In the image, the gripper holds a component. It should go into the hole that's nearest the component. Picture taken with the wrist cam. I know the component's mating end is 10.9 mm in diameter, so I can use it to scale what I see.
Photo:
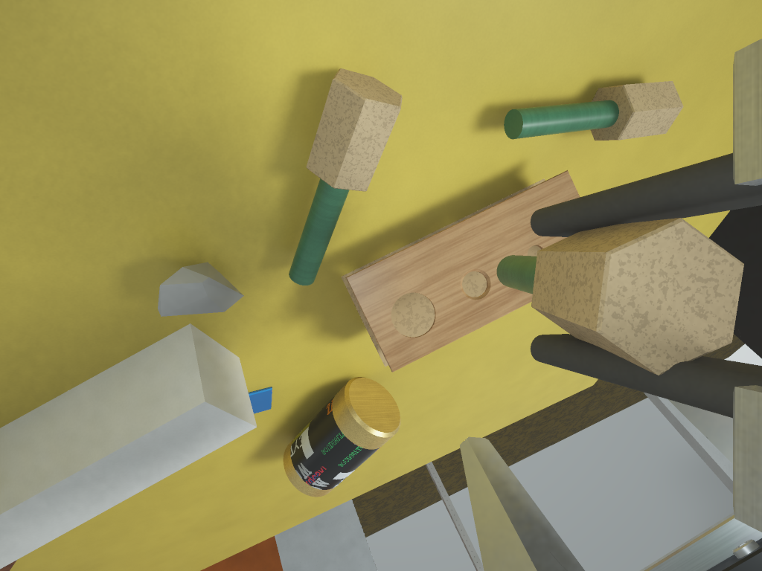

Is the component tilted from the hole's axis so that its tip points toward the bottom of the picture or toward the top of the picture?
up

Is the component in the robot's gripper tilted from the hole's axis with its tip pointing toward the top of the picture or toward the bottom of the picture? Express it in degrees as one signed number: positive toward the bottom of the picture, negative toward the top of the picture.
-5

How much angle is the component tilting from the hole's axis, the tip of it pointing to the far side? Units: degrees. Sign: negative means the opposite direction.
5

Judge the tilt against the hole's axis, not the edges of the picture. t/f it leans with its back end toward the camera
true

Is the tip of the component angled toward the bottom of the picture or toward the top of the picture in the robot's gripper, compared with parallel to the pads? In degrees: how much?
up, 5°
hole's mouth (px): (475, 284)
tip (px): (512, 271)
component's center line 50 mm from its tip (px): (581, 283)
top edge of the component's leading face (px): (512, 255)
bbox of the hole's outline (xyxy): [462, 271, 488, 297]
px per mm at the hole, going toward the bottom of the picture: 2.3
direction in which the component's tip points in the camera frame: [0.00, -0.08, 1.00]
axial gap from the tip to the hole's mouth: 41.7 mm
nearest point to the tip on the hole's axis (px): (513, 283)
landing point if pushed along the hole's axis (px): (475, 274)
